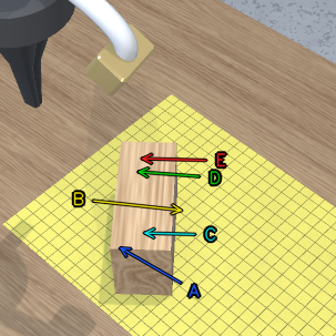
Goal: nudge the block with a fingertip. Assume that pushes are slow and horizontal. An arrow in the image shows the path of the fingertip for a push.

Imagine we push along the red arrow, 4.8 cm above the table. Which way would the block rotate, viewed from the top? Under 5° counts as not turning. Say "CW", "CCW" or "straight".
CCW

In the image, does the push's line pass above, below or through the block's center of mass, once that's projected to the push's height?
Above it

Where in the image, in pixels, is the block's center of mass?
(146, 217)

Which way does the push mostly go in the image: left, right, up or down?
left

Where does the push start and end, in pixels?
From (206, 160) to (142, 158)
